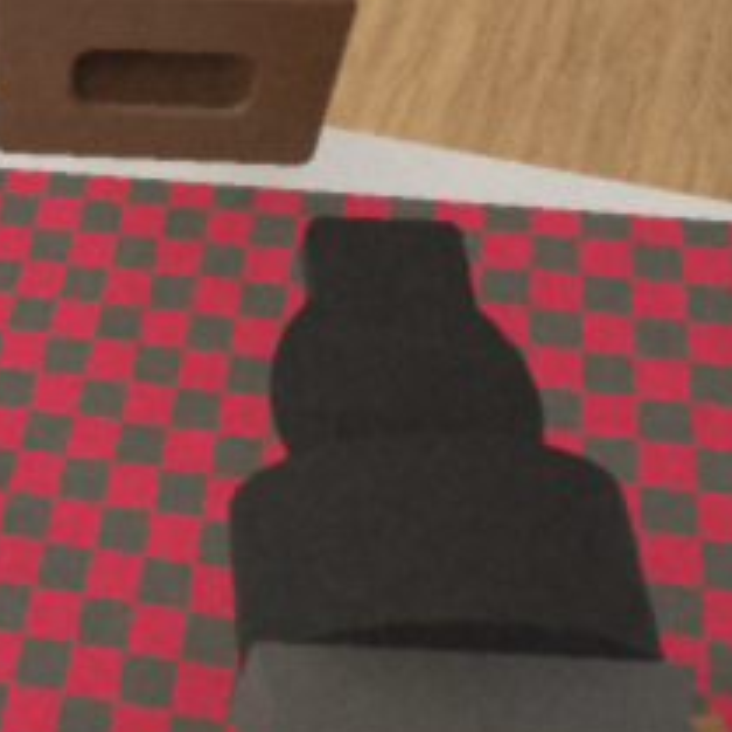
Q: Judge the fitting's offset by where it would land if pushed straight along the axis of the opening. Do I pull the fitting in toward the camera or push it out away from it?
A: Pull it in toward the camera, 14.1 mm.
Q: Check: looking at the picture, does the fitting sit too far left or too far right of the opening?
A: Too far right
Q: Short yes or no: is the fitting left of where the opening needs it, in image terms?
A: No
